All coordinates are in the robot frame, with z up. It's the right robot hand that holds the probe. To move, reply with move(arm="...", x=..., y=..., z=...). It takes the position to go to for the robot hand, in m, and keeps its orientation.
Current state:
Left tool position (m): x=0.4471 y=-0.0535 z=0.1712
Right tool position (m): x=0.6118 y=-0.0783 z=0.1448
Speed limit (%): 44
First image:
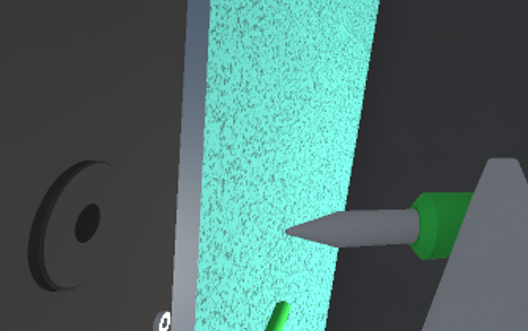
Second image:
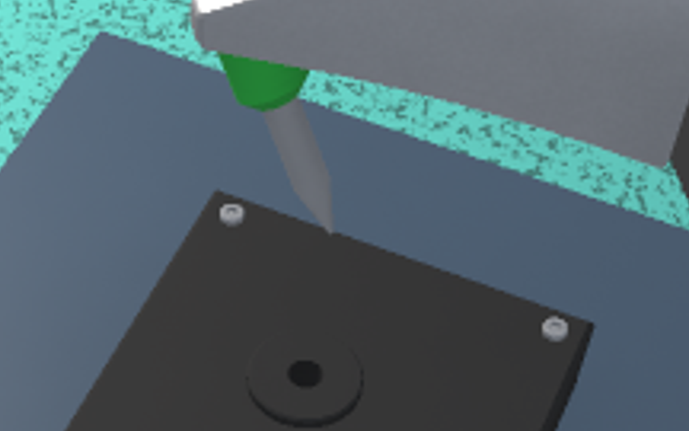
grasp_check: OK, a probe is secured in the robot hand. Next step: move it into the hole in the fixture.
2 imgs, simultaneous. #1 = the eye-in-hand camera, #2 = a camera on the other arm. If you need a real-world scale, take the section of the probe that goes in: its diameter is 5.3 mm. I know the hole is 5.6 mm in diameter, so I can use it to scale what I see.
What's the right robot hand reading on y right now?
-0.0783 m
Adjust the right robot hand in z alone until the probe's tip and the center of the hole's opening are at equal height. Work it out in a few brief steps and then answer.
Now at x=0.6118 y=-0.0783 z=0.1448
Move by x=0.0000 y=0.0000 z=-0.0314
x: 0.6118 + 0.0000 = 0.6118
y: -0.0783 + 0.0000 = -0.0783
z: 0.1448 - 0.0314 = 0.1134
Final answer: move(arm="right", x=0.6118, y=-0.0783, z=0.1134)
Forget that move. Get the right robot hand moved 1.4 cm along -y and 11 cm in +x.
move(arm="right", x=0.7218, y=-0.0923, z=0.1448)
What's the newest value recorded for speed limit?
44%
